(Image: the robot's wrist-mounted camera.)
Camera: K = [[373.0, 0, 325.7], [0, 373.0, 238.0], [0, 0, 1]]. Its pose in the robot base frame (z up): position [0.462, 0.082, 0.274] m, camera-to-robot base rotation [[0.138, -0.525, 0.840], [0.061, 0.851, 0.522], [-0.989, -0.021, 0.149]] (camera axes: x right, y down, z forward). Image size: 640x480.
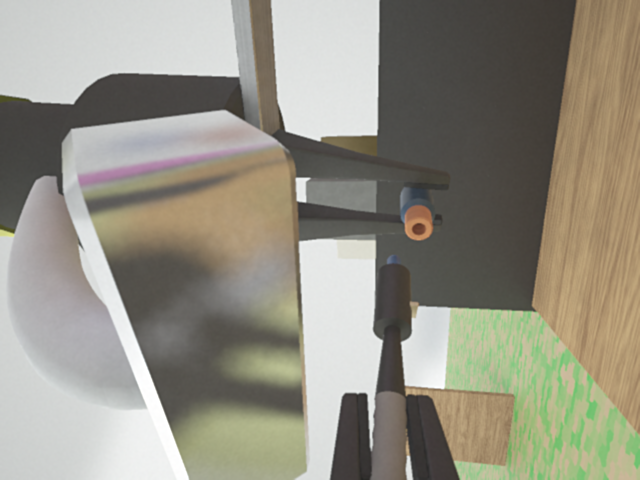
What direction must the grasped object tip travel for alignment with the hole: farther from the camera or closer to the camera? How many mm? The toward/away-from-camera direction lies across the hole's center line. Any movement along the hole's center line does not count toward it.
closer, 3.4 mm
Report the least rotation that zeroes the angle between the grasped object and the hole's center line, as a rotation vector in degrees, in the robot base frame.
[0, 0, 5]
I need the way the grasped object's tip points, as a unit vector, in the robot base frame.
[1.00, -0.10, -0.03]
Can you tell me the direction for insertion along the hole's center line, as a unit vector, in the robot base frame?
[1.00, 0.00, -0.03]
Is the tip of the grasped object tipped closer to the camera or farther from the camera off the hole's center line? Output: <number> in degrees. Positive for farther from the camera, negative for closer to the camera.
-5
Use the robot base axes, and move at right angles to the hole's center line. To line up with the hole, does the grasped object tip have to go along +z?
no
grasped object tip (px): (394, 259)
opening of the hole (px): (418, 229)
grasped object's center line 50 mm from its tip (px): (389, 426)
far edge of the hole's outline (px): (419, 235)
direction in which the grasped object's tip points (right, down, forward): [0.16, -0.60, 0.78]
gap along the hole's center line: 11.5 mm
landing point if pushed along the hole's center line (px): (394, 238)
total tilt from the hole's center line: 5°
